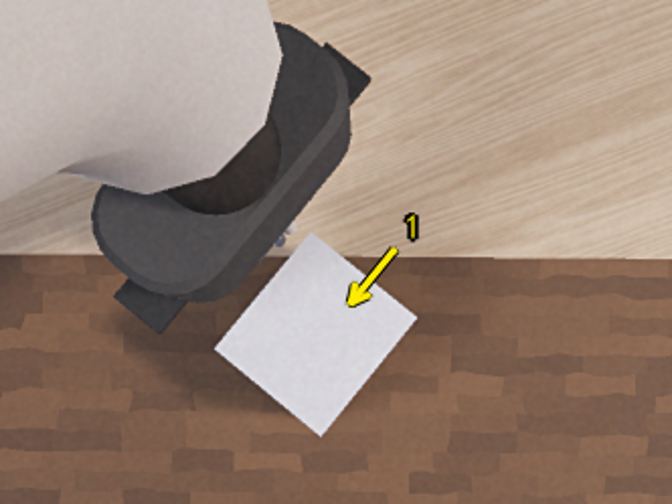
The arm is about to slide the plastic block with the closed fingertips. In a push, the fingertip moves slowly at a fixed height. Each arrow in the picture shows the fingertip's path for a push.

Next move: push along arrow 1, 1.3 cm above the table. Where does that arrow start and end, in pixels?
From (393, 250) to (351, 302)

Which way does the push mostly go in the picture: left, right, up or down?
down

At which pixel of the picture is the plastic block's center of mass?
(321, 335)

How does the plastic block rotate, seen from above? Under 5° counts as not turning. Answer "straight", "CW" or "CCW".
straight
